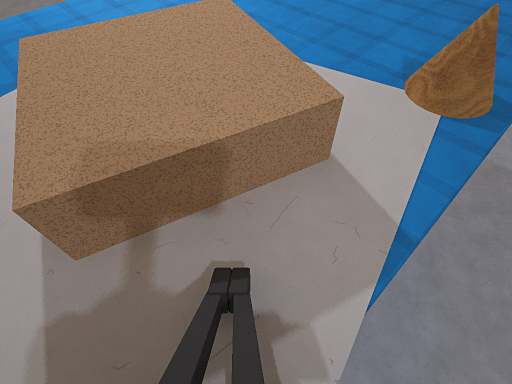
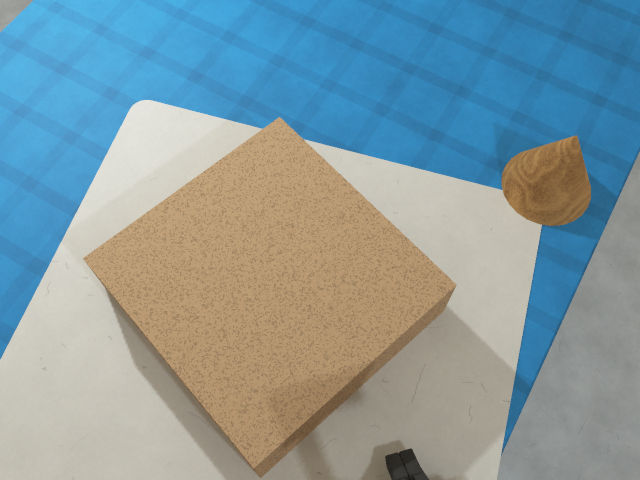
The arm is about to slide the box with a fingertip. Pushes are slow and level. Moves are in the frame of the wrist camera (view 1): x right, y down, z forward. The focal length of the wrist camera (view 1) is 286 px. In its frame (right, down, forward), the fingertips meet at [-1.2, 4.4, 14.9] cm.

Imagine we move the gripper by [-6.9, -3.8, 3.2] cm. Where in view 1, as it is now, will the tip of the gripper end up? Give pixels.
[127, 201]

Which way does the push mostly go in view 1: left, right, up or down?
left

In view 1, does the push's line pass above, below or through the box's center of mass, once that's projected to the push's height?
Below it

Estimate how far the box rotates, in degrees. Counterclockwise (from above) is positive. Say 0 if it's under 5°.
-12

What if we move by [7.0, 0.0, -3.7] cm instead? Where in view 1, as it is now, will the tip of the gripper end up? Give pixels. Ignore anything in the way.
[403, 305]
